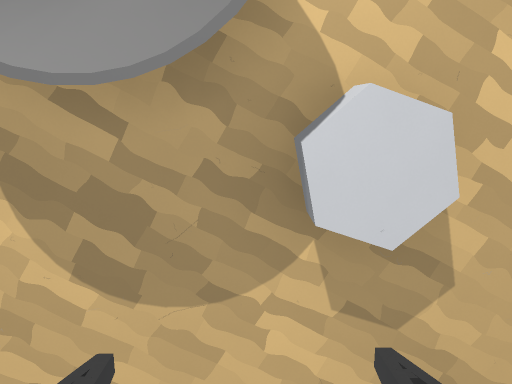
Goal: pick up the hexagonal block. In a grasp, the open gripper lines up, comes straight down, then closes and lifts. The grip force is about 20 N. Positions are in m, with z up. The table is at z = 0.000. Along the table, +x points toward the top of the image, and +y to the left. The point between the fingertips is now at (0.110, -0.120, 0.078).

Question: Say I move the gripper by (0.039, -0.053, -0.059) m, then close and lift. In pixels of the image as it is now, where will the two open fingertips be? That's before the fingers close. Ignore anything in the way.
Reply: (297, 172) and (468, 170)

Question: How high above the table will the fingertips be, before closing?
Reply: 0.019 m

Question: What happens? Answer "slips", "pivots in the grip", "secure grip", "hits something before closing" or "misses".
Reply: secure grip

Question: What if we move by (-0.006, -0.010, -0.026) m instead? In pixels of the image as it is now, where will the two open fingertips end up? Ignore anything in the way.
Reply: (174, 328) and (379, 324)

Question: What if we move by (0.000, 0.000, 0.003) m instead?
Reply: (110, 370) and (378, 364)

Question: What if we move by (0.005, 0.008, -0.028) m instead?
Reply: (113, 293) and (321, 290)

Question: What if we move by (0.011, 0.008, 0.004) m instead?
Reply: (69, 333) and (348, 327)

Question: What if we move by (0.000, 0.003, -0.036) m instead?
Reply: (138, 296) and (332, 293)

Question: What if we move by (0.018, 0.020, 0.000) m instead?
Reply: (24, 298) and (298, 294)
